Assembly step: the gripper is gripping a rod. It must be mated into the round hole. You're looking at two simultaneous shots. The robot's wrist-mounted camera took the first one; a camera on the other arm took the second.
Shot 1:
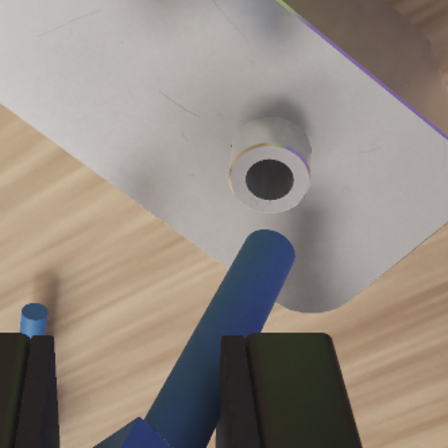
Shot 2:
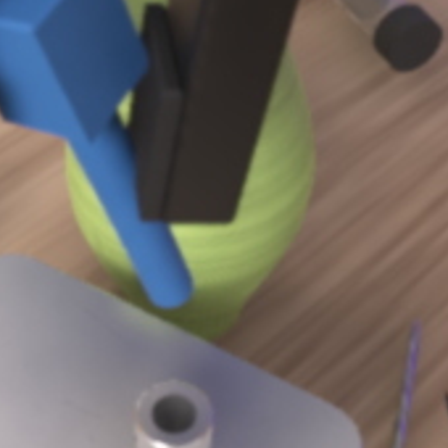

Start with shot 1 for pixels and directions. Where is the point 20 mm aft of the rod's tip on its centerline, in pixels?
[217, 351]

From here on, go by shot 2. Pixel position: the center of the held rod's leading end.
[171, 287]

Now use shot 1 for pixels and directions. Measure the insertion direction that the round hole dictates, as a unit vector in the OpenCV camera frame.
[0.14, -0.50, 0.86]

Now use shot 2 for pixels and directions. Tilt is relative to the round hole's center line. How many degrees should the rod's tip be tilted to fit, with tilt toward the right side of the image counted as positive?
-15°

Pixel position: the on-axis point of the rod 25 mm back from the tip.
[117, 175]

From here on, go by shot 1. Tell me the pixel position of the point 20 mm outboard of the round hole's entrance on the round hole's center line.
[266, 254]

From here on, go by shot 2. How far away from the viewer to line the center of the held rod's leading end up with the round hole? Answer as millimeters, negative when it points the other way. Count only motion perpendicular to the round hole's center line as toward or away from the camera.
-5.6

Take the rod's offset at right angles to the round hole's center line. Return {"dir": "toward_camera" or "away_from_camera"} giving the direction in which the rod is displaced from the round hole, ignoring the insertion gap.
{"dir": "away_from_camera"}

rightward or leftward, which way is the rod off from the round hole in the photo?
leftward

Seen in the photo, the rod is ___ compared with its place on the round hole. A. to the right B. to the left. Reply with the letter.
B

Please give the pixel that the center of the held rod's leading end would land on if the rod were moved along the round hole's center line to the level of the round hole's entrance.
[170, 383]

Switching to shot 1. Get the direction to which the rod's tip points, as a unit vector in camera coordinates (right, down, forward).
[0.39, -0.48, 0.79]

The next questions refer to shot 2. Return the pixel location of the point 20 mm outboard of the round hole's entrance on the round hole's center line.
[174, 348]

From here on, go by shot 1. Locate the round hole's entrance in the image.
[269, 179]

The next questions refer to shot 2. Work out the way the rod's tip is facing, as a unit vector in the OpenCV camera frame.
[0.28, 0.45, 0.85]

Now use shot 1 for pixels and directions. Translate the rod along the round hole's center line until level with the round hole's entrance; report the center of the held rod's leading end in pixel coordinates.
[273, 148]

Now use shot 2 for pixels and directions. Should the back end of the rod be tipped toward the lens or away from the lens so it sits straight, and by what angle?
Away from the lens, 3°

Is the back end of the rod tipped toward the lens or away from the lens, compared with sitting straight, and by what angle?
Toward the lens, 3°

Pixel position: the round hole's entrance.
[174, 413]

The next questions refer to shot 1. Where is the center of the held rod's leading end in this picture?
[269, 251]
